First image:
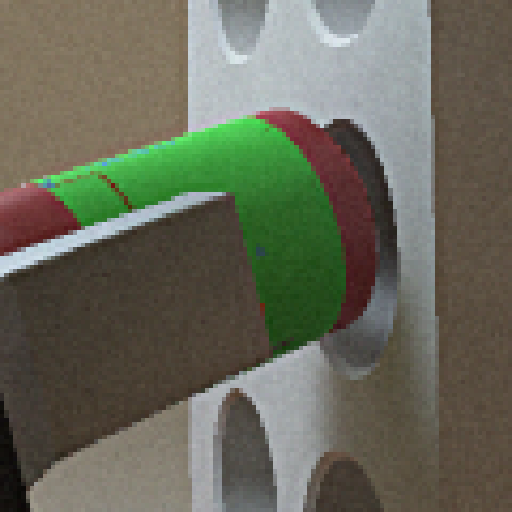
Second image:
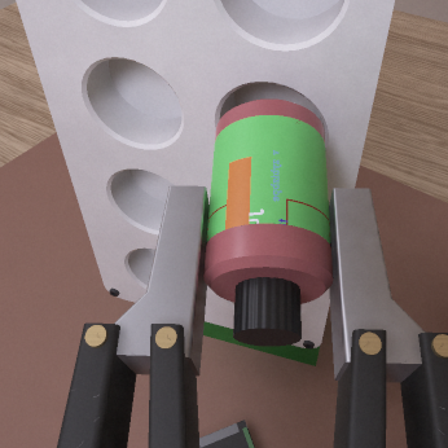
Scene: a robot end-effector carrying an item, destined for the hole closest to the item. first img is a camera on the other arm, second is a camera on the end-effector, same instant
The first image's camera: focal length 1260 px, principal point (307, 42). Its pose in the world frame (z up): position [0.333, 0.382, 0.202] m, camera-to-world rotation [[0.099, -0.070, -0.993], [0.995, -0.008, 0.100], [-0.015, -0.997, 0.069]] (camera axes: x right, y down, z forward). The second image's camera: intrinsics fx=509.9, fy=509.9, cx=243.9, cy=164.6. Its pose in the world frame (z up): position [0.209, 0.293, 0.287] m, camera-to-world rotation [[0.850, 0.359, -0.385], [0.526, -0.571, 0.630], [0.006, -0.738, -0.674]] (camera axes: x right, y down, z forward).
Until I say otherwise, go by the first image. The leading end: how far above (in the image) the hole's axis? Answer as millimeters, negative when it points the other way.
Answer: 4.9

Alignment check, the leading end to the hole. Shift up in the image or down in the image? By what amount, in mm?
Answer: Down, 4.9 mm
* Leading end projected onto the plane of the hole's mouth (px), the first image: (345, 213)

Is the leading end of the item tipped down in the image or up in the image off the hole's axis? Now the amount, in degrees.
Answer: Up, 15.3°
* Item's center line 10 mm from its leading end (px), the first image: (256, 235)
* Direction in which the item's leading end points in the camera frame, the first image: [0.79, -0.22, 0.58]
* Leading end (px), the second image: (269, 129)
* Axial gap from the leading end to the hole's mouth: 5.0 mm
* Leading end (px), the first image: (313, 214)

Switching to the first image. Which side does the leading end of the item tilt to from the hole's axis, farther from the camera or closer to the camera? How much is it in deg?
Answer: Farther, 12.9°

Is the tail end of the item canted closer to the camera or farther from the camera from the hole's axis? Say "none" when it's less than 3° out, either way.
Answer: Closer
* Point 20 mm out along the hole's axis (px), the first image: (211, 254)
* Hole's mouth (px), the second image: (270, 132)
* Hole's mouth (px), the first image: (343, 247)
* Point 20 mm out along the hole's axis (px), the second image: (253, 173)

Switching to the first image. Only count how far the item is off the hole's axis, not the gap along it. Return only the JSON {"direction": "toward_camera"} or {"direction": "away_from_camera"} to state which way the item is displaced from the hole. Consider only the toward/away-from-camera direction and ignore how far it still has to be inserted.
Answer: {"direction": "toward_camera"}

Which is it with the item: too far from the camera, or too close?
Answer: Too close to the camera, 1.3 mm.
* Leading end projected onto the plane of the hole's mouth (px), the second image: (273, 120)
